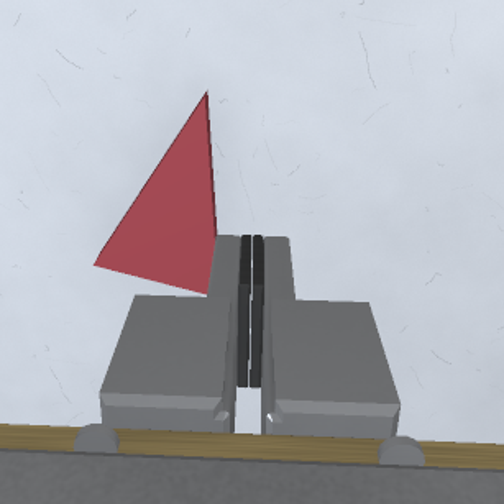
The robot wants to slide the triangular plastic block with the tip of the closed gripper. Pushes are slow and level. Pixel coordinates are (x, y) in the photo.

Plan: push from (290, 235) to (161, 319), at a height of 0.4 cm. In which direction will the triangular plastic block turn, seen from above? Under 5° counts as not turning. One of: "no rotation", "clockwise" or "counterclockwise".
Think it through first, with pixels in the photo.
In the photo, it goes mostly left.
The center of mass is at (173, 218).
The push's line passes below the center of mass.
Pushing left, below the center of mass, turns it clockwise.
Answer: clockwise
